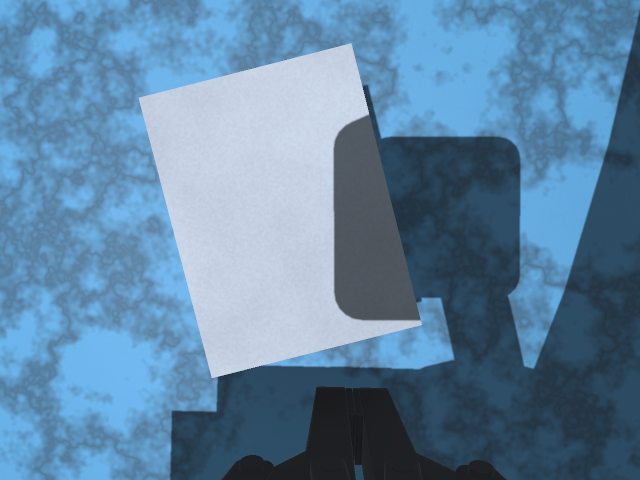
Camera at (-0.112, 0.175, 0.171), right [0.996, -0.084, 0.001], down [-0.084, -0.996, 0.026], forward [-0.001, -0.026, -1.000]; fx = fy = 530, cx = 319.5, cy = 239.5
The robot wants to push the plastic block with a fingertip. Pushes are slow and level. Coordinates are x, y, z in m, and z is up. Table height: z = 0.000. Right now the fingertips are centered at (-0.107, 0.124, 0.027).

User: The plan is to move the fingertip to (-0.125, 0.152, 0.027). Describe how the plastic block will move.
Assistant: It slides, and turns clockwise by about 15° (seen from above).
